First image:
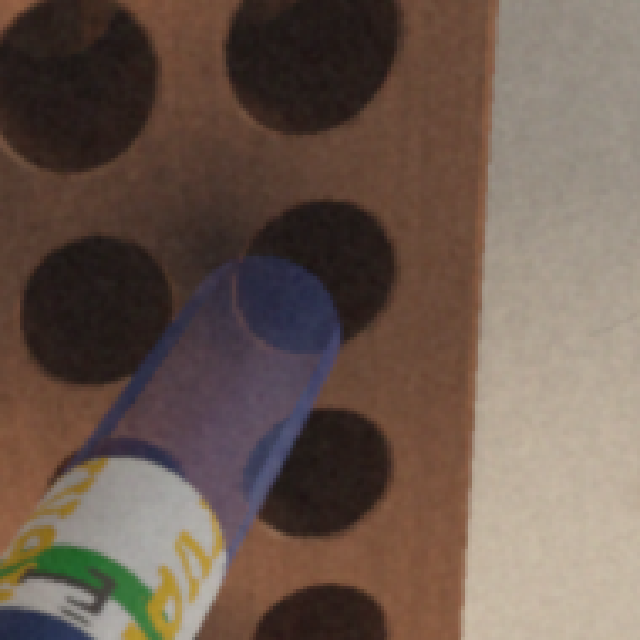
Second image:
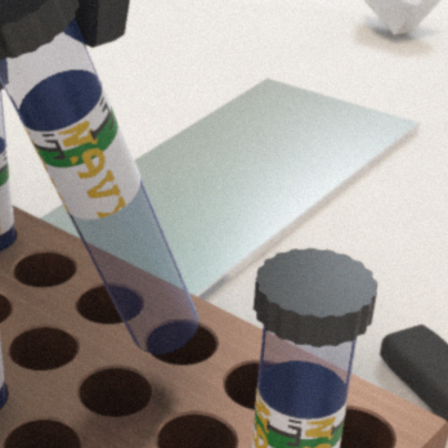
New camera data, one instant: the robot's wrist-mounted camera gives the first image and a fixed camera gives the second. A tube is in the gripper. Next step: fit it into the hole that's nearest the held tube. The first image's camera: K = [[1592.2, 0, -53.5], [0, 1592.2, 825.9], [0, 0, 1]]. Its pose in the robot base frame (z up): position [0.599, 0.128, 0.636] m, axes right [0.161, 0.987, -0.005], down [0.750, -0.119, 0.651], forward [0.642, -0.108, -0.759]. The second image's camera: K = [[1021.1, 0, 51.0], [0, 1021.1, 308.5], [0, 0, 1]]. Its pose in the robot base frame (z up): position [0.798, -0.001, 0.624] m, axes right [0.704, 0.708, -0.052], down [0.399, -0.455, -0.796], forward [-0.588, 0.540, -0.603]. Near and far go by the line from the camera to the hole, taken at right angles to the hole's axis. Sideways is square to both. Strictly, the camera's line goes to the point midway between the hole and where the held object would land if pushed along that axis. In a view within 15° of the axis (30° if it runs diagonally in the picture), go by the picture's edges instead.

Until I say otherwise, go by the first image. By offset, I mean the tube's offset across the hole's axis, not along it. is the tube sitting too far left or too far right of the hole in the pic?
too far left
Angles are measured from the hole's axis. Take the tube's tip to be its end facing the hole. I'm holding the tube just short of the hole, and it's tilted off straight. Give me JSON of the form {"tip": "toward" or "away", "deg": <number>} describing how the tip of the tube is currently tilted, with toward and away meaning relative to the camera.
{"tip": "away", "deg": 11}
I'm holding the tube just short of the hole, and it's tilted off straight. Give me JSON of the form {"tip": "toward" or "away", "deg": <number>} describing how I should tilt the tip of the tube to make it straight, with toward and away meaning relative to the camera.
{"tip": "toward", "deg": 11}
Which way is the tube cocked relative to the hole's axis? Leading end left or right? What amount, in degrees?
Right, 19°
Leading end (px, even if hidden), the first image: [263, 330]
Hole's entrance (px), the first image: [315, 281]
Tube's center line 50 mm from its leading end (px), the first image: [125, 552]
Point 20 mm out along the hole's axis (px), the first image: [349, 358]
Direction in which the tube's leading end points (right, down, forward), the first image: [0.38, -0.60, 0.70]
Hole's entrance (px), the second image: [181, 341]
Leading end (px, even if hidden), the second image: [165, 327]
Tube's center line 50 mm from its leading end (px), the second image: [99, 185]
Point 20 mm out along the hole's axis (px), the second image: [183, 276]
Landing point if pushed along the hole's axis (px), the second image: [164, 356]
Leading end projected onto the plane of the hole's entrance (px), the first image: [251, 297]
